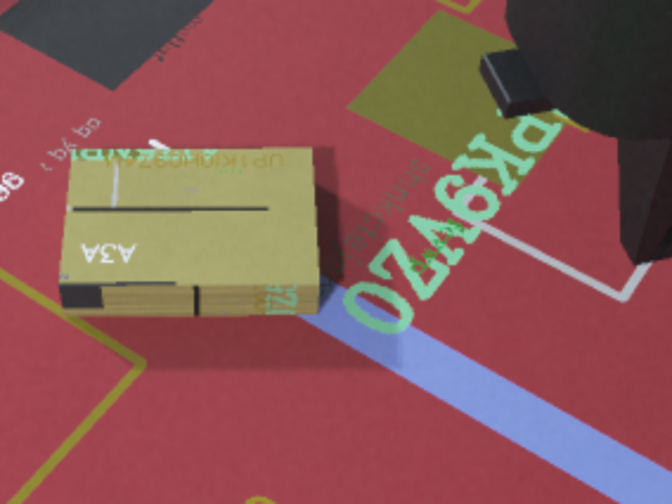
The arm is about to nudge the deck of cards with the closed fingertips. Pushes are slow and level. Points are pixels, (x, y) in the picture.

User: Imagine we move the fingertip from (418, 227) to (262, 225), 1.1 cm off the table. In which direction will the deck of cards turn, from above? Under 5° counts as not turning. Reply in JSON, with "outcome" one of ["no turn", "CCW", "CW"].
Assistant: {"outcome": "no turn"}
